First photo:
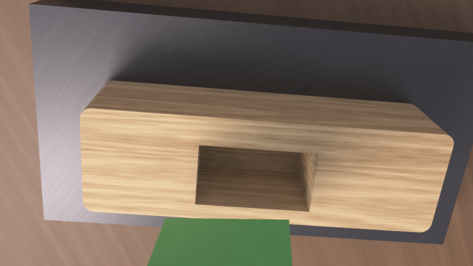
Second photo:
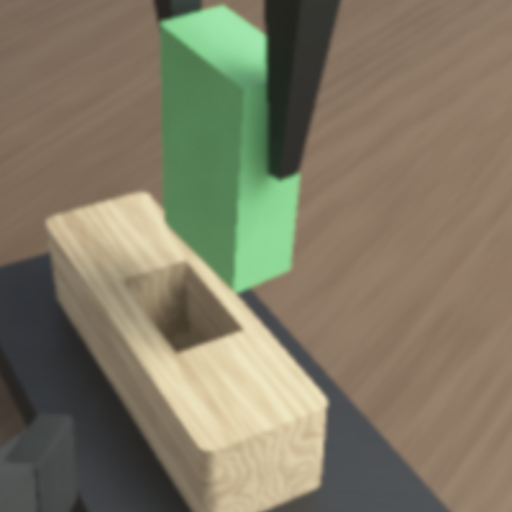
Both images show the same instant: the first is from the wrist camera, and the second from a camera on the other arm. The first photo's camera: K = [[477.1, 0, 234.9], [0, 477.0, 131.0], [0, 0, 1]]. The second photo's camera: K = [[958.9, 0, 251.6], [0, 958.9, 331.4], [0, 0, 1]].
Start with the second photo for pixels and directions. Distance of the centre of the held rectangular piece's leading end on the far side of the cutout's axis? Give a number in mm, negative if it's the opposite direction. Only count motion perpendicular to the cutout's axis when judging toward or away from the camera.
-4
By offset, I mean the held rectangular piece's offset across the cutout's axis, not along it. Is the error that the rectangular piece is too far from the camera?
No
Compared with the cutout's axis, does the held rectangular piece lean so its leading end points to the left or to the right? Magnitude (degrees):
2° left
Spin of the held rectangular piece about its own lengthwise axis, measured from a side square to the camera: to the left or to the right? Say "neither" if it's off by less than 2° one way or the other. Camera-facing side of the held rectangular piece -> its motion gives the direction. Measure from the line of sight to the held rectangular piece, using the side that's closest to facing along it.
Right
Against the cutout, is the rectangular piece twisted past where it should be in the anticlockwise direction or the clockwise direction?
anticlockwise
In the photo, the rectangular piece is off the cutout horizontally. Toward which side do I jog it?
The left side
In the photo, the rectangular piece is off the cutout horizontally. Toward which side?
The right side
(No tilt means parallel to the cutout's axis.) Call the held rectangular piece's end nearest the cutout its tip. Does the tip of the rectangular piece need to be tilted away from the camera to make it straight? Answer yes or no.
no
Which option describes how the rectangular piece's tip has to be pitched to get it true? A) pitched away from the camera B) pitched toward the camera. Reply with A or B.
B
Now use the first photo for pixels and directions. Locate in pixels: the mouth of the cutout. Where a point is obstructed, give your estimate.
(255, 179)
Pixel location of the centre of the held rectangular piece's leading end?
(227, 245)
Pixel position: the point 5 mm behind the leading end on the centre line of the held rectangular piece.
(226, 254)
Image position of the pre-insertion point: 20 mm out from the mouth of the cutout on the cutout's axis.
(259, 207)
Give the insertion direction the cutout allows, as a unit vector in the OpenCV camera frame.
[-0.02, -0.37, 0.93]
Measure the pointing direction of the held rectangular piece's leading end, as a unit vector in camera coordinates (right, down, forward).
[0.07, -0.37, 0.93]
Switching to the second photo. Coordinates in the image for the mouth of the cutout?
(181, 304)
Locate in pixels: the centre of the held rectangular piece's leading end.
(225, 245)
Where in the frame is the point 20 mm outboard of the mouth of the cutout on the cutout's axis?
(178, 255)
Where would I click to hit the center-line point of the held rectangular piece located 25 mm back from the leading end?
(227, 180)
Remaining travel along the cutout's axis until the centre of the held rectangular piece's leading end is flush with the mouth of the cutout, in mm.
26 mm
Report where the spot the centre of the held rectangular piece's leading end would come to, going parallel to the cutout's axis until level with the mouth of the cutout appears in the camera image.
(226, 309)
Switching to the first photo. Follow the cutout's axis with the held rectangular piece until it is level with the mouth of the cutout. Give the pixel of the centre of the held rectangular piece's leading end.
(227, 205)
